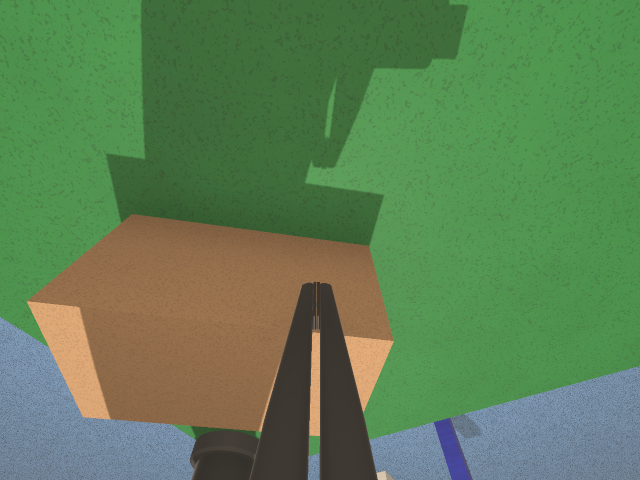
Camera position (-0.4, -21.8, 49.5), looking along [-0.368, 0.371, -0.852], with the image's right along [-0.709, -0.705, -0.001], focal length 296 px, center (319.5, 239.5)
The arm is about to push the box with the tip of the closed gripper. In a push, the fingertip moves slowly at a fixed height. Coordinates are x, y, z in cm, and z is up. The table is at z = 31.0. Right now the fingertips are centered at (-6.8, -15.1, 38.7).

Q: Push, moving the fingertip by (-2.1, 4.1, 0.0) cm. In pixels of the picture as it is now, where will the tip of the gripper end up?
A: (291, 349)

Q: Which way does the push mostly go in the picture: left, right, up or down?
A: down

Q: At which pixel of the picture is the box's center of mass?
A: (239, 323)

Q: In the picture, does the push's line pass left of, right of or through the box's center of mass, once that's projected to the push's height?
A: Right of it

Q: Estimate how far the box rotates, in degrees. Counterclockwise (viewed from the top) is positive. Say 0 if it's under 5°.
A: -11

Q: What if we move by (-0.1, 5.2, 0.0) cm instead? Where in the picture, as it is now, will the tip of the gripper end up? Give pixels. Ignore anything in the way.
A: (250, 342)

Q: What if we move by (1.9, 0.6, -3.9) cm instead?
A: (285, 230)

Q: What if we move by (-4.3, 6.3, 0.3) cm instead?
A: (293, 388)

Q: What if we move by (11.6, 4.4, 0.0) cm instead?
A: (20, 186)

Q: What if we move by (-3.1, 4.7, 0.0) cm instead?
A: (298, 362)

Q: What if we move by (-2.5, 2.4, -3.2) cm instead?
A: (319, 297)

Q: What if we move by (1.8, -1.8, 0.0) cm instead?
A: (315, 243)

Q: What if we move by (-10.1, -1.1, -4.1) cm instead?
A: (431, 319)
